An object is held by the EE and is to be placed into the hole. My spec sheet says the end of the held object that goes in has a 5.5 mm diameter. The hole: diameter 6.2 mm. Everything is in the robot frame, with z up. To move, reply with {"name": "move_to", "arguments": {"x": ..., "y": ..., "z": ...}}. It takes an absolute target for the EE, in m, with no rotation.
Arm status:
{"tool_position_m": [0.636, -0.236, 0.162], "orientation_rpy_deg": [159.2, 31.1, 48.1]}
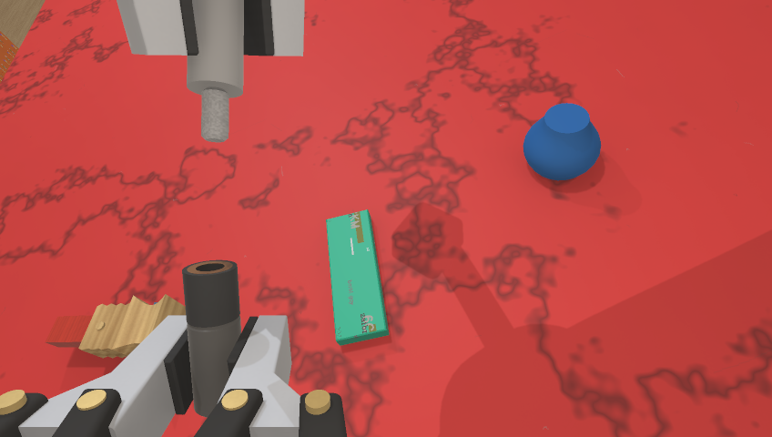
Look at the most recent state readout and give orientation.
[159.2, 31.1, 48.1]
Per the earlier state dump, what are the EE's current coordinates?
[0.636, -0.236, 0.162]
